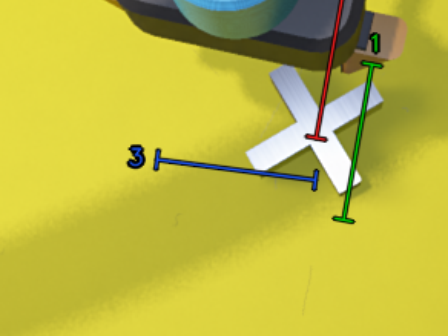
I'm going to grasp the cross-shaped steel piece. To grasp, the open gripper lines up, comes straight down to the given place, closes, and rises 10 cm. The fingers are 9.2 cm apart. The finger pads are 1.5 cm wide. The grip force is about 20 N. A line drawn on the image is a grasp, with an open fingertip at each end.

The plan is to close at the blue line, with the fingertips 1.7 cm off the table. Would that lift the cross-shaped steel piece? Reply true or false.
false
